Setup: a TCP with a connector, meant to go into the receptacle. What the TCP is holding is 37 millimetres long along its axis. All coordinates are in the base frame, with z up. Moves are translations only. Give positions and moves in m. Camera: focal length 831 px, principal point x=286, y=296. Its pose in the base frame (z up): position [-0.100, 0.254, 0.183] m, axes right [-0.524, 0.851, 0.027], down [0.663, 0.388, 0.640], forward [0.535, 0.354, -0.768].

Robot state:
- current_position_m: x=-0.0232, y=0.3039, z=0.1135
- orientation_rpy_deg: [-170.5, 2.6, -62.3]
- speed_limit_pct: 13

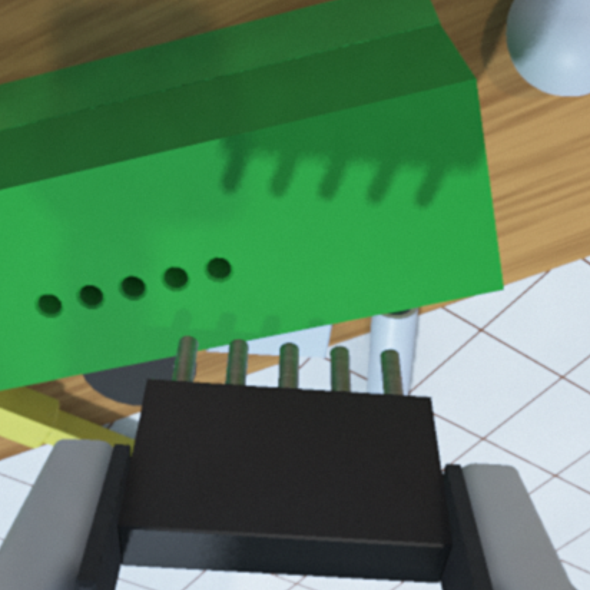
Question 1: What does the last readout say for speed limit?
13%
